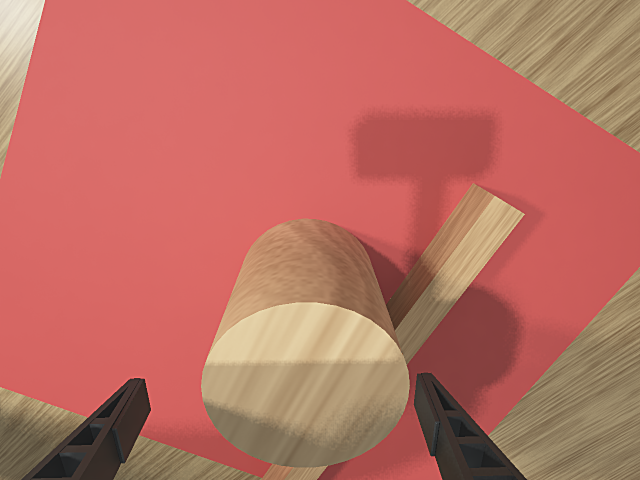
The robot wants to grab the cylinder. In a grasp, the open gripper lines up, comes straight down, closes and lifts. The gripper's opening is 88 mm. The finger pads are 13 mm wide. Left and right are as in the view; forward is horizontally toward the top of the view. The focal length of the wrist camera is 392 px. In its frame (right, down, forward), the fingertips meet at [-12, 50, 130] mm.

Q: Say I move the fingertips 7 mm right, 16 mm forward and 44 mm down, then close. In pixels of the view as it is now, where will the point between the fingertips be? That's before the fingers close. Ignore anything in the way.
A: [305, 285]

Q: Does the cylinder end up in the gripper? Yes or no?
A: Yes
